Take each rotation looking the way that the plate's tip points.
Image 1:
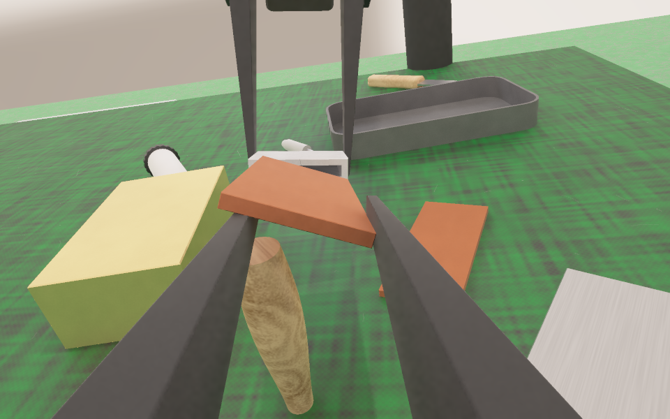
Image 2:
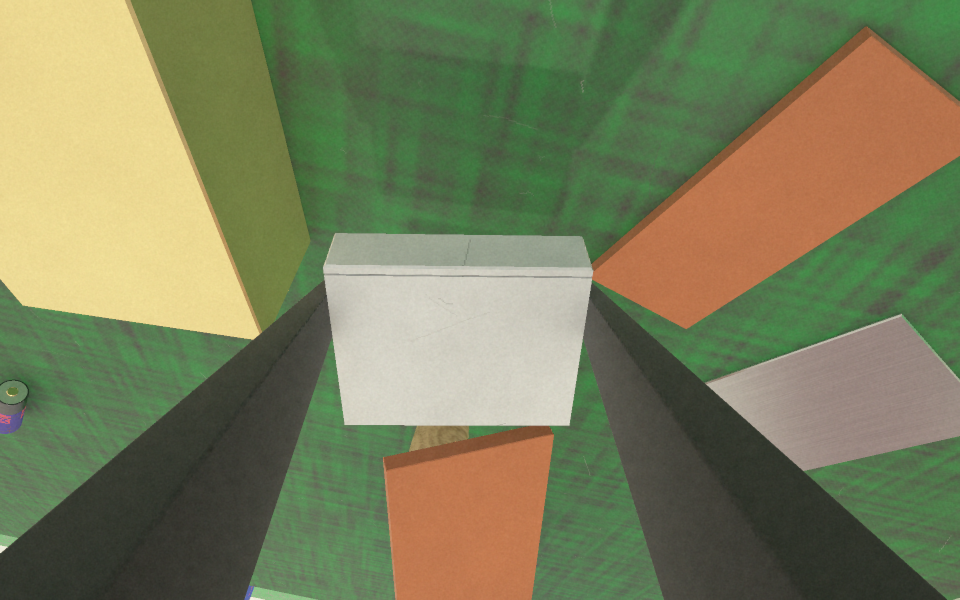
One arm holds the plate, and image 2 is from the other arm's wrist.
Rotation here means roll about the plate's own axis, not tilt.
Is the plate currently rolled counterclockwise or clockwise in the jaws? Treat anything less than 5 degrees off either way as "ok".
clockwise
